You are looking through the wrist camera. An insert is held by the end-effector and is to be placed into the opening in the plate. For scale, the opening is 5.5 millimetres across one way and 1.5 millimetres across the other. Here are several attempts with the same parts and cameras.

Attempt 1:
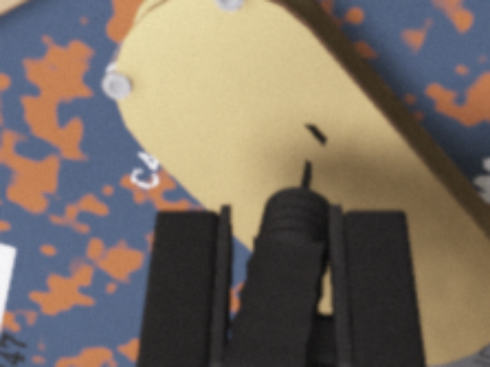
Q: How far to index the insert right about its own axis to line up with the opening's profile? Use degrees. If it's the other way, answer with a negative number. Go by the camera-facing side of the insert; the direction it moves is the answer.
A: -40
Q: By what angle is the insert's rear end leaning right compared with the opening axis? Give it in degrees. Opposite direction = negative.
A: -5
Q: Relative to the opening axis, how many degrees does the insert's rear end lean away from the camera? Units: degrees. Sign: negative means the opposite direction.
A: +4

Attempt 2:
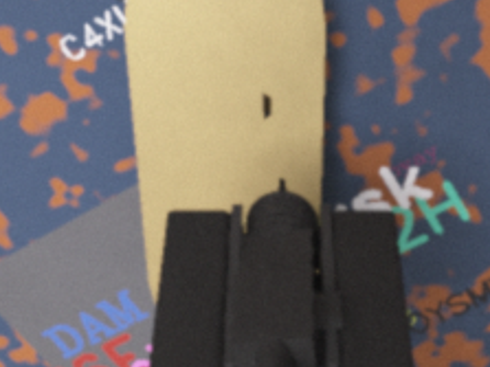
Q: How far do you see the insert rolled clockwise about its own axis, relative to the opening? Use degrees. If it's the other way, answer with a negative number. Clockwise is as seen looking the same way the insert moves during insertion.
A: -7
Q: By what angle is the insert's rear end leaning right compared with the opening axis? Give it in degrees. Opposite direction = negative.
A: -1
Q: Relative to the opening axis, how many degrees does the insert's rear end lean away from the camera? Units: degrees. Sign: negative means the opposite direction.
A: -3

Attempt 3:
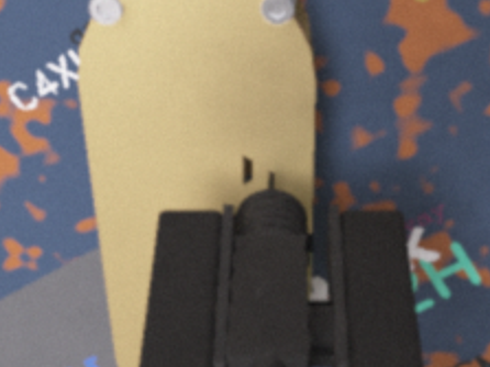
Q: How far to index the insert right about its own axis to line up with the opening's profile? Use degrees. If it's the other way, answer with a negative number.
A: 0
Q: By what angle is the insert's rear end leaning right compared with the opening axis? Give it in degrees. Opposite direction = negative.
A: 0
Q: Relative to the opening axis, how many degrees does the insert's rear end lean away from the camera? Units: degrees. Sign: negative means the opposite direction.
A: 0

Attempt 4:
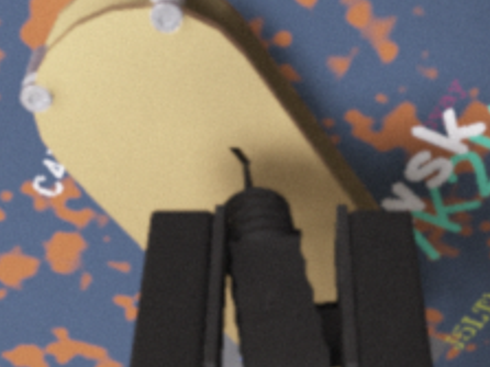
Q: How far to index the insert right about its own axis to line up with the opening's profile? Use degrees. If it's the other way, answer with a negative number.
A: -32
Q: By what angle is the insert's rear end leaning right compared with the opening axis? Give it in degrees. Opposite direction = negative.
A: +5
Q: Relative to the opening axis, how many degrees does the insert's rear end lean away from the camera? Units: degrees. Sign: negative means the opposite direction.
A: 0

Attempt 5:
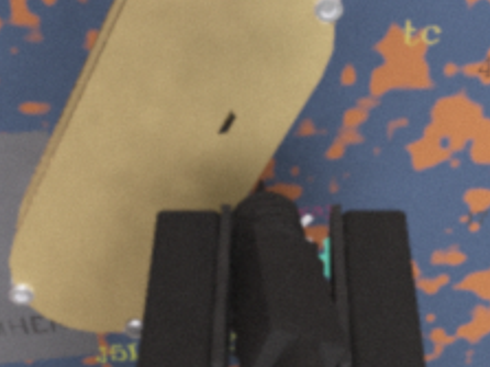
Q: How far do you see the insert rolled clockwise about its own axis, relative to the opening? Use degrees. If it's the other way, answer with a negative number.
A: -5
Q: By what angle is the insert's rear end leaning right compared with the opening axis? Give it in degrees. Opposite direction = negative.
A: +1
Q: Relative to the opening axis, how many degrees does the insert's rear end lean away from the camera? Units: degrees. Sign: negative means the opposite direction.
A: -9
